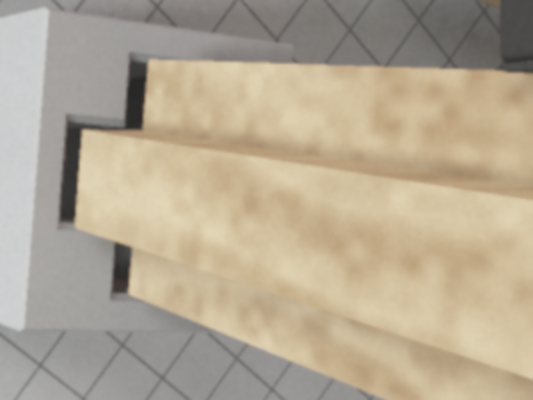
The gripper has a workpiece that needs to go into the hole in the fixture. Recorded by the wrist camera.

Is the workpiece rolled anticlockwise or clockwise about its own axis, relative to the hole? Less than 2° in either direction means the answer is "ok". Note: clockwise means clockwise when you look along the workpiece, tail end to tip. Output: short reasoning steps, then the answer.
Across its tip, its midline runs from [164, 286] to [184, 66]
Matched to the hole, that would run from [158, 286] to [191, 66]
So it's rolled about 4° anticlockwise
Answer: Anticlockwise
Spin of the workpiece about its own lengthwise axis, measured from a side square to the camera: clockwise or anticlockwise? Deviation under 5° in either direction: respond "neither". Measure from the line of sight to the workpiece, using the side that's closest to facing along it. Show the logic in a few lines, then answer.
Across its tip, its midline runs from [164, 286] to [184, 66]
Square to the camera, that would run from [149, 285] to [200, 68]
So it's rolled about 10° anticlockwise
Answer: Anticlockwise
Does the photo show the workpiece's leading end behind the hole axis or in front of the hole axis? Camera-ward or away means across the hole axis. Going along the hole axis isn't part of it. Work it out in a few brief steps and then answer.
Tip at [174, 177], hole at [166, 180]
Gap along the axis ≈ 3.6 mm
Pushed straight in, it lands at [156, 176]
Its miss has a component of 9.7 px toward the viewer
Scale that way ≈ 5.88 px/mm
Offset = 9.7 / 5.88 = 1.6 mm
Answer: In front
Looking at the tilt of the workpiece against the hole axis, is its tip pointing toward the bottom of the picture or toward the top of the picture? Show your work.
Tip at [174, 177]
30 mm back along its center line: [373, 219]
If it were straight, that would be at [376, 190]
The difference has a component of 29.2 px toward the bottom of the picture
At about 9.61 px/mm, that's 29.2 / 9.61 = 3.0 mm
Its tail end leans asin(3.0 / 30) = 6° that way, so its tip points toward the top of the picture
Answer: Up
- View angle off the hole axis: 40°
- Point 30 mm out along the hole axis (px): [356, 192]
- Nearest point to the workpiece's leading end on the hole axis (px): [184, 181]
